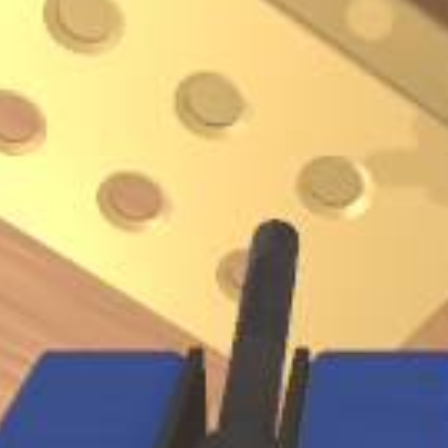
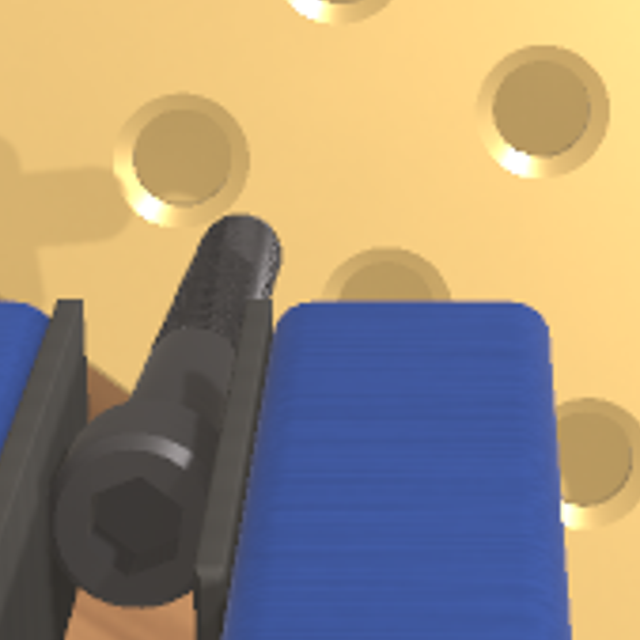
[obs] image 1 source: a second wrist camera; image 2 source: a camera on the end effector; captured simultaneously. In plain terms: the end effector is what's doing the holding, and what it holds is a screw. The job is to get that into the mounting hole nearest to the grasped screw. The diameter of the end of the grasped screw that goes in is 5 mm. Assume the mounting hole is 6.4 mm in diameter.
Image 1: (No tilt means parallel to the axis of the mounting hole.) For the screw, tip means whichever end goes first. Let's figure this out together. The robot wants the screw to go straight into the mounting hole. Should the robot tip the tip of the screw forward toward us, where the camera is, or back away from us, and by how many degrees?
Forward toward us, 4 degrees.
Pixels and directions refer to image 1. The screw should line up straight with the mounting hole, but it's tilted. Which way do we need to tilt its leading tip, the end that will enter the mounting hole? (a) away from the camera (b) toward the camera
b
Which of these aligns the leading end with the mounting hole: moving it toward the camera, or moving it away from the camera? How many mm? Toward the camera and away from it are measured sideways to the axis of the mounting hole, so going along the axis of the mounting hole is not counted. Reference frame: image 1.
Away, 1 mm
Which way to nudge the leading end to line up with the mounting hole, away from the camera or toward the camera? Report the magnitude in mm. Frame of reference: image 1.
Away, 1 mm
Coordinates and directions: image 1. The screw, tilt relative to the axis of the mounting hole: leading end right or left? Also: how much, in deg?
Left, 4°
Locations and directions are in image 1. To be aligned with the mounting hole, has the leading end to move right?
Yes
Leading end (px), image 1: (276, 238)
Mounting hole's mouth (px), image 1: (335, 188)
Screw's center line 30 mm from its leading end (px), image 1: (244, 442)
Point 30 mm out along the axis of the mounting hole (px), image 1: (296, 368)
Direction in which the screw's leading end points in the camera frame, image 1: [-0.02, -0.42, 0.91]
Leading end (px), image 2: (241, 252)
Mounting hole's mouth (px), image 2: (181, 160)
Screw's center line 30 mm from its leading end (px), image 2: (159, 461)
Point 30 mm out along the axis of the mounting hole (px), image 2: (138, 291)
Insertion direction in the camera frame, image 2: [-0.06, -0.05, 1.00]
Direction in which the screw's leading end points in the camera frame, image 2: [0.02, -0.10, 0.99]
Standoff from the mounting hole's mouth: 13 mm
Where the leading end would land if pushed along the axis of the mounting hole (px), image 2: (250, 197)
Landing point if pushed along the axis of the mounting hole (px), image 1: (295, 168)
